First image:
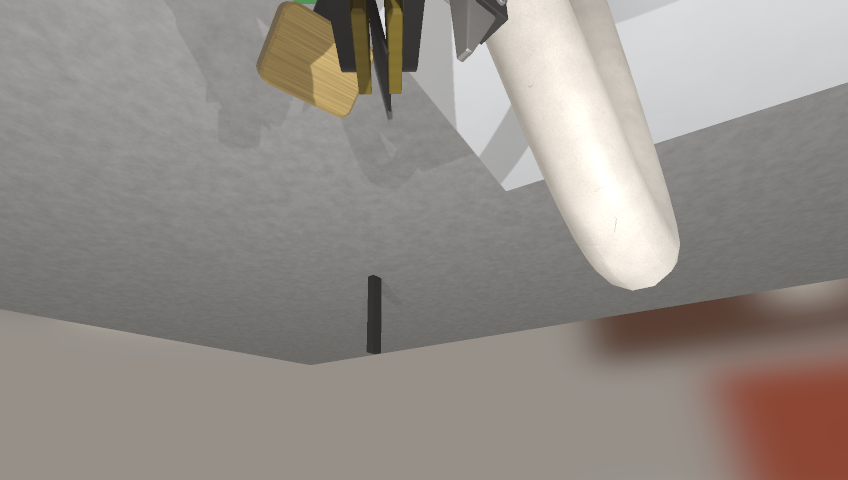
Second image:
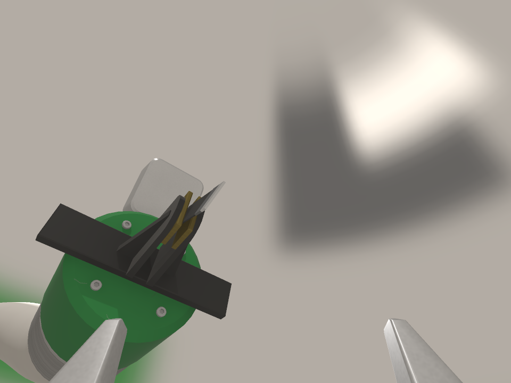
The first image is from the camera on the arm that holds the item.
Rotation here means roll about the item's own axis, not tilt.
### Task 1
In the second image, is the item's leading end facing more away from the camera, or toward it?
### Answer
toward

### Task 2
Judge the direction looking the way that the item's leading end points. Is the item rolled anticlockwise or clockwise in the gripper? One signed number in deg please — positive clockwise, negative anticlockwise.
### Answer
-12

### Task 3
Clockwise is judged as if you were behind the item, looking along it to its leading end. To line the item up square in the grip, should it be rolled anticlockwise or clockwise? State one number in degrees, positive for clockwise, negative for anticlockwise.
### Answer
+12

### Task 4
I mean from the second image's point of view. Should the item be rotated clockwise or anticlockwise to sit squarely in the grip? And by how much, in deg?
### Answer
anticlockwise, 12°
